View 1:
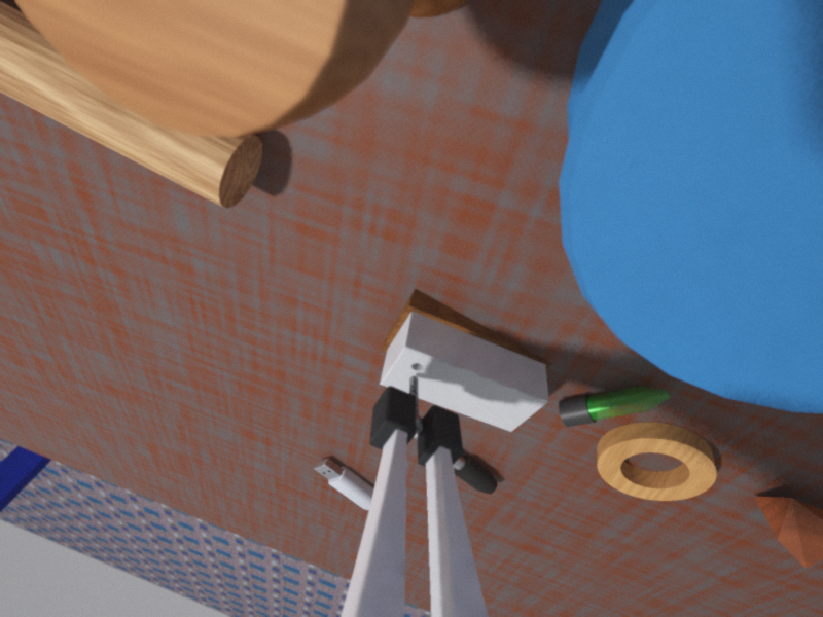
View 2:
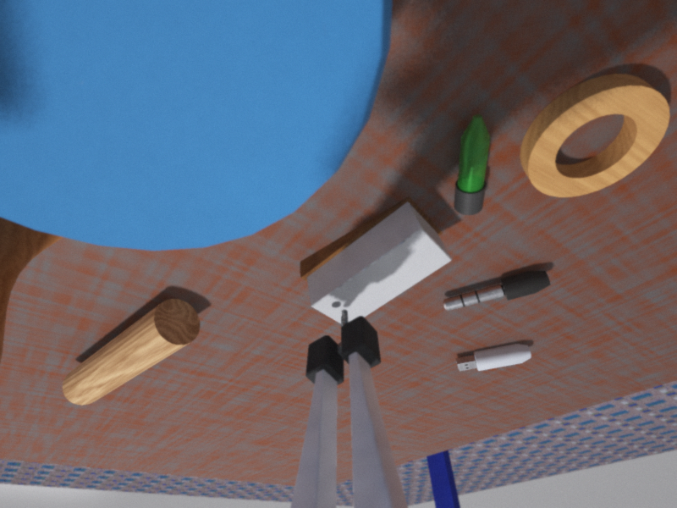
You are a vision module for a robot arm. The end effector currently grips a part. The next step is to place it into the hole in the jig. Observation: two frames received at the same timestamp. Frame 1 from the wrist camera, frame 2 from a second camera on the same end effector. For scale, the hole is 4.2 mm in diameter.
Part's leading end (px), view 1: (413,379)
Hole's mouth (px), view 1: (417,367)
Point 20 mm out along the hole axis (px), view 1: (409,417)
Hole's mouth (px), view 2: (336,304)
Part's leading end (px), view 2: (344,311)
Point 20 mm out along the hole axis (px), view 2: (345,345)
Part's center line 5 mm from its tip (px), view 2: (344,319)
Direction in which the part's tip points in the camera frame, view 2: [0.00, -0.50, 0.86]
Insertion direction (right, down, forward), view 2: [-0.17, -0.67, 0.72]
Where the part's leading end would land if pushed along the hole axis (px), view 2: (343,307)
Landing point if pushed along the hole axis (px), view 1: (414,373)

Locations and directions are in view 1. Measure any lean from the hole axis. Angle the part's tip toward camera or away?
toward

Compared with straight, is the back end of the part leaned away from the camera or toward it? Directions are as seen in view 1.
Toward the camera

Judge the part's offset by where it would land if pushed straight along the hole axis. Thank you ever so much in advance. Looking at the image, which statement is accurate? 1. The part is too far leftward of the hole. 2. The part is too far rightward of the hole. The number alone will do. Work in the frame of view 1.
1

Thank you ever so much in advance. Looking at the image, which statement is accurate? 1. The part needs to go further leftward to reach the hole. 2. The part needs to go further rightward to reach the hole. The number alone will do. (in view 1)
2

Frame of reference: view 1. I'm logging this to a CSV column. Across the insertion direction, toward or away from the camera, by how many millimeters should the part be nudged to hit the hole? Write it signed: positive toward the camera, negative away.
4

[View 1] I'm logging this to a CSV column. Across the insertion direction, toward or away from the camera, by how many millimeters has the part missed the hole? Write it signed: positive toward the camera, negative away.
-4

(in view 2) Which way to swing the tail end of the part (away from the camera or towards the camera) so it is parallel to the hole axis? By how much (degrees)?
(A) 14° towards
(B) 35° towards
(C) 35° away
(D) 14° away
D

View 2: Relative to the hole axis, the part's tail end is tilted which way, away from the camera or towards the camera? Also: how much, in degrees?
14° towards
